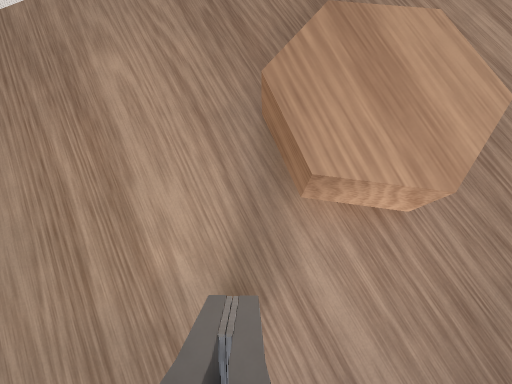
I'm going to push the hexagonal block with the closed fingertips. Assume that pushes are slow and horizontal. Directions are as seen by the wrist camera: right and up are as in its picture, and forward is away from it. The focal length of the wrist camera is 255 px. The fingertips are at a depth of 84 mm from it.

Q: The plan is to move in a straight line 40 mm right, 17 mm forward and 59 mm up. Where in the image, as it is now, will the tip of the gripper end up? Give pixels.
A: (339, 149)

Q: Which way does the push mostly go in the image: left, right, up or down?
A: up

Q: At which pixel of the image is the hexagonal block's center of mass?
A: (368, 106)

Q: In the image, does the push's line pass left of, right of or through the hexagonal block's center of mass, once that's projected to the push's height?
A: Through it

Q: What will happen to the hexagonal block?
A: It slides along with almost no turn.
